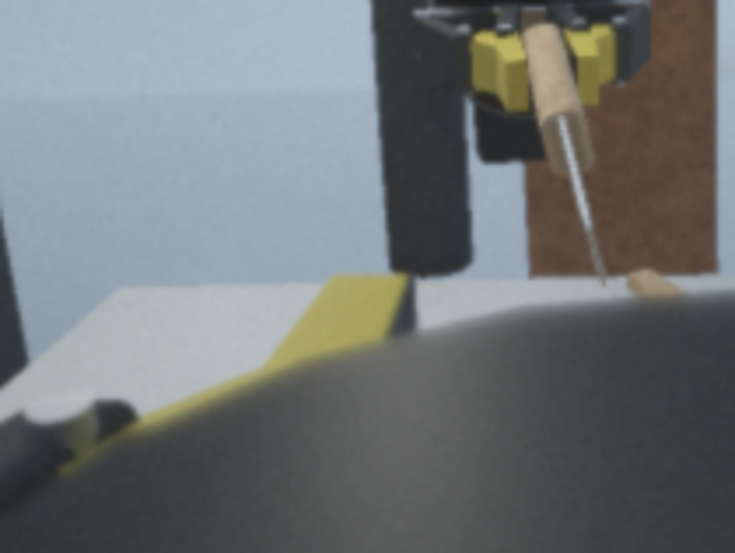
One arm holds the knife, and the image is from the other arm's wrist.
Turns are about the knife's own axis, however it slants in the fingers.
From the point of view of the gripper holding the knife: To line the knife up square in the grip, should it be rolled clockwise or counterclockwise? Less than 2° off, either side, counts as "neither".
Counterclockwise
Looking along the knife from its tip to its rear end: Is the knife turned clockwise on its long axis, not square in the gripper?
No
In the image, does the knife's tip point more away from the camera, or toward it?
Toward
